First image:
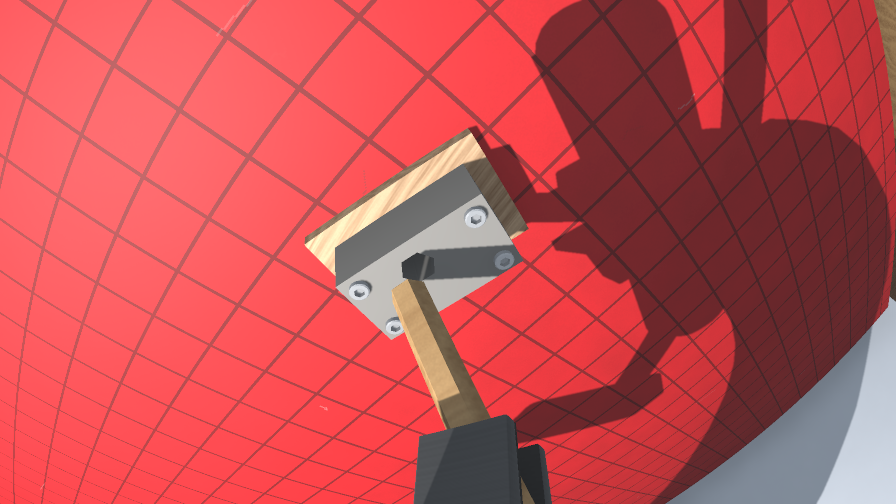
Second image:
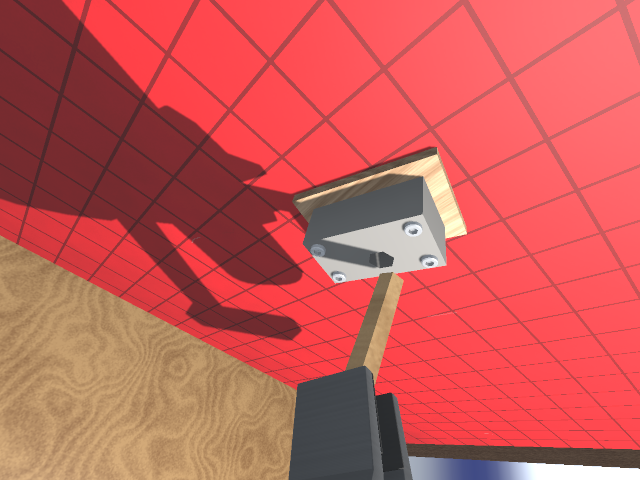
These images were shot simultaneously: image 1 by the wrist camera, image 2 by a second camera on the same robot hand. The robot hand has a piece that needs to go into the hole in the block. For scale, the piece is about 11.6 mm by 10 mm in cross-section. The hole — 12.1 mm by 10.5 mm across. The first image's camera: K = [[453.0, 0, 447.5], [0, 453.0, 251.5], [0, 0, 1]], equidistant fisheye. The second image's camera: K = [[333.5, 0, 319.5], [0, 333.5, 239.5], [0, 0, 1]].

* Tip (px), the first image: [407, 291]
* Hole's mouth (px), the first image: [418, 267]
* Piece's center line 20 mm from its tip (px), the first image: [430, 341]
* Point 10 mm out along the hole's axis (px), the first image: [423, 287]
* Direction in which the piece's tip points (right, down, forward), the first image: [-0.37, -0.65, 0.67]
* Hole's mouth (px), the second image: [381, 260]
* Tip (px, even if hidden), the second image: [390, 280]
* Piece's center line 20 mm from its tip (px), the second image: [379, 316]
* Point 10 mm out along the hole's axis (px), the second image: [379, 278]
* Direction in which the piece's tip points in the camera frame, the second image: [0.37, -0.59, 0.72]
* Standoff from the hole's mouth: 10.5 mm
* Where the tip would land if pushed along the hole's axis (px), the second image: [392, 261]
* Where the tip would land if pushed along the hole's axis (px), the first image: [403, 270]
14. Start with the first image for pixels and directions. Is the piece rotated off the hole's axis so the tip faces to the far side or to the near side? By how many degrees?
10 degrees to the near side
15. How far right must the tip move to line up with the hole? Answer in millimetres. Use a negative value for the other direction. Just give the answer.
4.9
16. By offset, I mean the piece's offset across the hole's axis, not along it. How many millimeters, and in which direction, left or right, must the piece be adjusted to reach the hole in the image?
4.9 mm, right
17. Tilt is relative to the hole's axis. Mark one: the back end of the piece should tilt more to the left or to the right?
left
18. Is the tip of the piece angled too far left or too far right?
Too far left
